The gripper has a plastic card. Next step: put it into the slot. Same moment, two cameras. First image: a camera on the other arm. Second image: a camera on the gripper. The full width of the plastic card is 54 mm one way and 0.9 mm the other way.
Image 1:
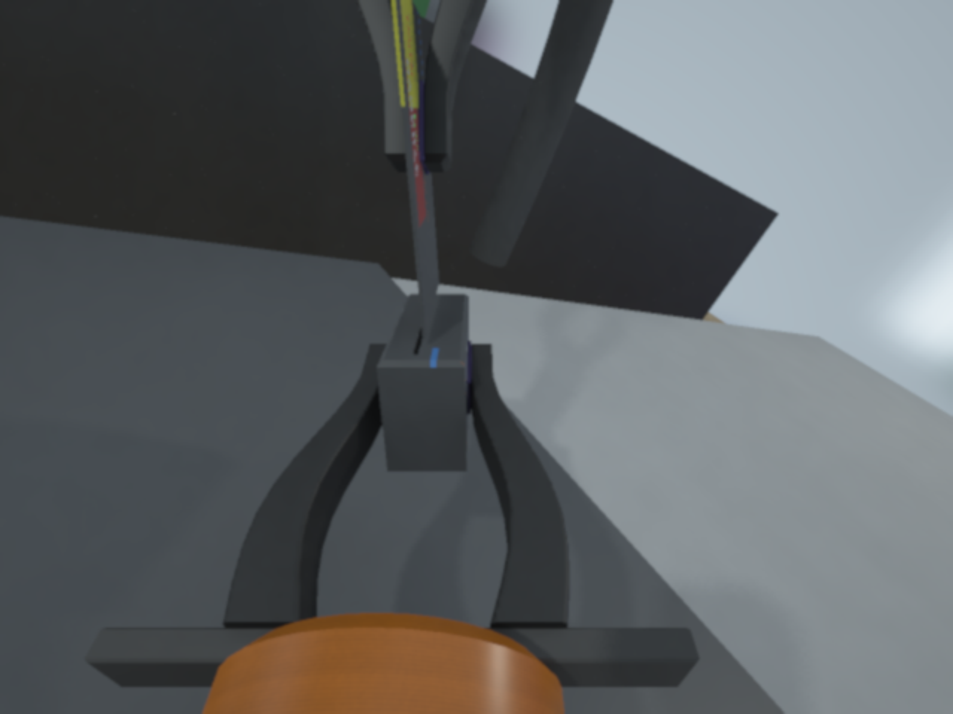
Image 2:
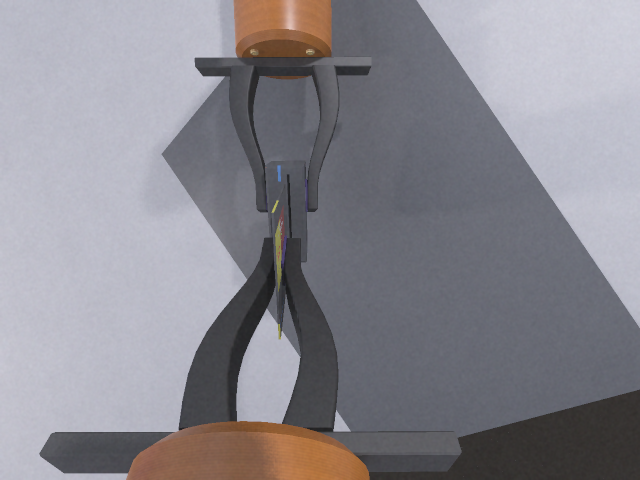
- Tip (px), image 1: (432, 307)
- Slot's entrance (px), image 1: (424, 320)
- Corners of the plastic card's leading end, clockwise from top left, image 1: (436, 284), (438, 284), (426, 337), (423, 337)
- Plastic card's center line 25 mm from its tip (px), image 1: (426, 233)
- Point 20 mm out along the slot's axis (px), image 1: (421, 261)
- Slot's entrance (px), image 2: (289, 217)
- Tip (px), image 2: (286, 226)
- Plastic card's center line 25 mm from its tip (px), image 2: (284, 237)
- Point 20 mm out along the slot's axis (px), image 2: (287, 225)
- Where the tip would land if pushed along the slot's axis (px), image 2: (286, 225)
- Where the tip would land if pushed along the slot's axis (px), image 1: (432, 315)
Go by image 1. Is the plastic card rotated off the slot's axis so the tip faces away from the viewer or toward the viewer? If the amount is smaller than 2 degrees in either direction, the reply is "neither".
neither
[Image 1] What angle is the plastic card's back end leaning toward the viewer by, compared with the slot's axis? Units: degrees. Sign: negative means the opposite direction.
1.3
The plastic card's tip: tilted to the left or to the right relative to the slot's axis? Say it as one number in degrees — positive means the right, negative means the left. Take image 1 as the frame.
2.0
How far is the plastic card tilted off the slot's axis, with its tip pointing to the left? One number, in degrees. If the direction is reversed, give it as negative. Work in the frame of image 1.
-2.0
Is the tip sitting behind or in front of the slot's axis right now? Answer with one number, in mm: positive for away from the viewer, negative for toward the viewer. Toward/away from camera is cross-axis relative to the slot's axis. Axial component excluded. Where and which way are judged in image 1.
4.8
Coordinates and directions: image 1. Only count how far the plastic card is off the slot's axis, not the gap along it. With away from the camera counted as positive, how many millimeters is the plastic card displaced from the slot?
4.8 mm
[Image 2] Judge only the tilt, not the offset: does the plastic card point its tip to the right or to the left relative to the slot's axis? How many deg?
1.3 degrees left
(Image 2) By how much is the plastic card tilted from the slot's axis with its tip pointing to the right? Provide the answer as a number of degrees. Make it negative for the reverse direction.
-1.3
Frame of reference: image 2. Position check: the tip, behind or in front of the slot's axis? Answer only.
Behind
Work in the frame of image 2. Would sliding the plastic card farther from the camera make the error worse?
Yes
